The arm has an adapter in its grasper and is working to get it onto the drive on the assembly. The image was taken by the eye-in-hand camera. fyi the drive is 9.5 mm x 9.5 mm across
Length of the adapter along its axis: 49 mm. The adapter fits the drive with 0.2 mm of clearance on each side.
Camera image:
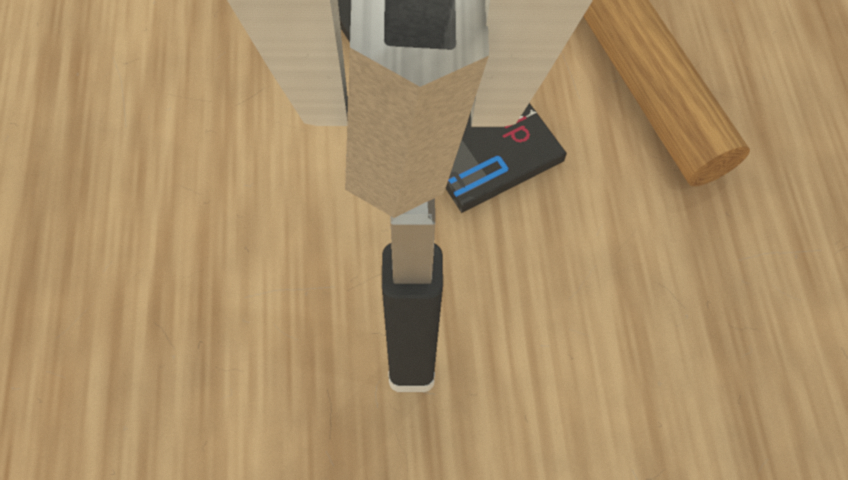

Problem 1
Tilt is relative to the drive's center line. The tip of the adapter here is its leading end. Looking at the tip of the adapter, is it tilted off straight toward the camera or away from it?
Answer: Away
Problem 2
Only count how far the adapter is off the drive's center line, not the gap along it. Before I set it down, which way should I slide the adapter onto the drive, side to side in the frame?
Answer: Right
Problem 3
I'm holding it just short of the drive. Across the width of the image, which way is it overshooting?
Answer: To the left.
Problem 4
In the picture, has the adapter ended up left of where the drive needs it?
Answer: Yes
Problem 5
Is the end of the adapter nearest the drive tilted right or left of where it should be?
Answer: left
